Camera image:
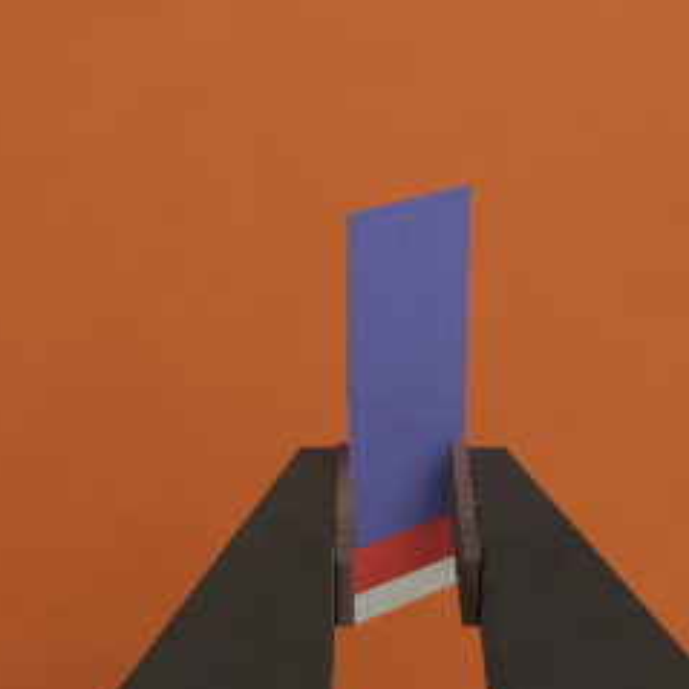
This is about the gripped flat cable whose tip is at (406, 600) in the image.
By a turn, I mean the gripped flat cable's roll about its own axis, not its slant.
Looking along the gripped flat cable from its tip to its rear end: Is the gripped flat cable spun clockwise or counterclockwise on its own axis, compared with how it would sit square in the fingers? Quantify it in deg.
Clockwise, 32.0 deg
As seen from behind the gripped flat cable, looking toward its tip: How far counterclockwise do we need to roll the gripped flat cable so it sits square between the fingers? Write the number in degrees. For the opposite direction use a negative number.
-32.0
